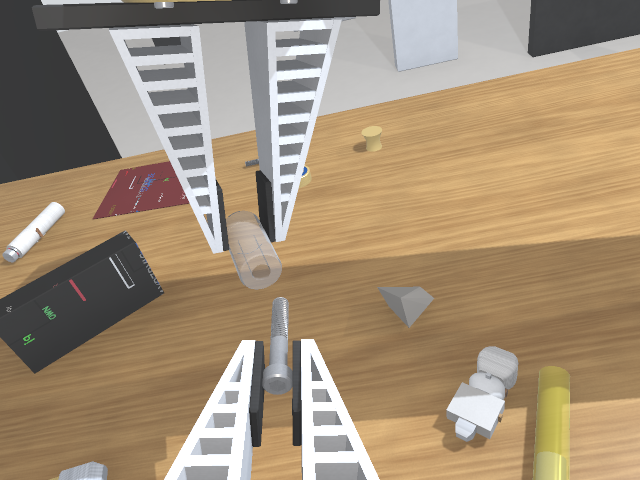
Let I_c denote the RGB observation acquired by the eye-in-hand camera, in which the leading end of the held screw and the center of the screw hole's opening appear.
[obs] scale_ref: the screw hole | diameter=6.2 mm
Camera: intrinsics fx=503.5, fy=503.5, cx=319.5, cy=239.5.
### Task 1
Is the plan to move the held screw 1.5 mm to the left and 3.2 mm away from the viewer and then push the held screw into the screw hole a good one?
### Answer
No. That move goes the wrong way. Tilt the held screw's back end 17.3° to the right and 5.6° away from the viewer, pivoting on its leading end. Shift the held screw 1.5 mm to the left and 3.2 mm toward the viewer. Then slide it straight in.
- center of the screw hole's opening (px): (261, 272)
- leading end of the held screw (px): (280, 302)
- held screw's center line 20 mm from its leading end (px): (278, 351)
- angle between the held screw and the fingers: 0.0°
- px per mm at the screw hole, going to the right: 3.1
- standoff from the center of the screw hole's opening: 13.3 mm
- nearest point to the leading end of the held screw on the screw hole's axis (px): (272, 297)
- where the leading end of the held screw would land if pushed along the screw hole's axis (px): (268, 277)
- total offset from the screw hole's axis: 3.6 mm
